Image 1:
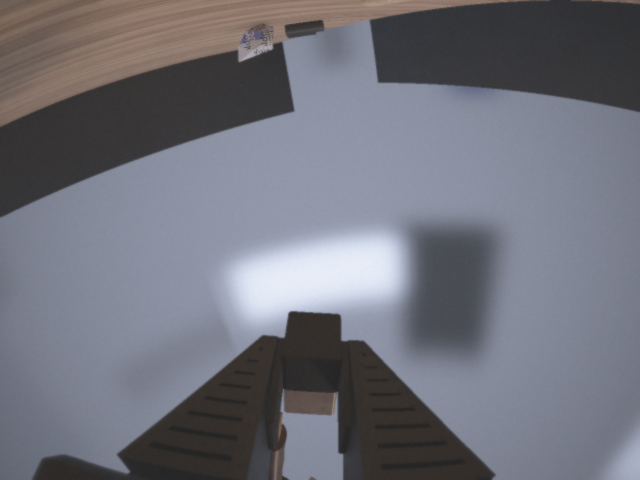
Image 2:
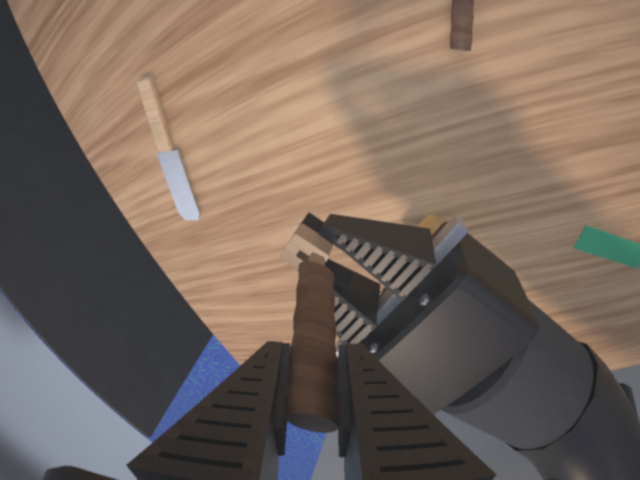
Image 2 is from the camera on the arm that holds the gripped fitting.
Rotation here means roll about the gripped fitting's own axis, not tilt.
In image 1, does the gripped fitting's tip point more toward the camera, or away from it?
toward
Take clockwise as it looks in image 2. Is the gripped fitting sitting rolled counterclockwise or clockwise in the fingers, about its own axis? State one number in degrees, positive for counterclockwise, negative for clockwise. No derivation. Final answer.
-26.0
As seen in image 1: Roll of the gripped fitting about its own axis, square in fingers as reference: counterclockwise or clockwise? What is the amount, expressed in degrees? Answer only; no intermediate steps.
counterclockwise, 26.0 deg
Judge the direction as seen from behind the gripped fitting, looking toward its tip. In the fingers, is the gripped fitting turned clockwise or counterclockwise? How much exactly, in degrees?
clockwise, 26.0 deg
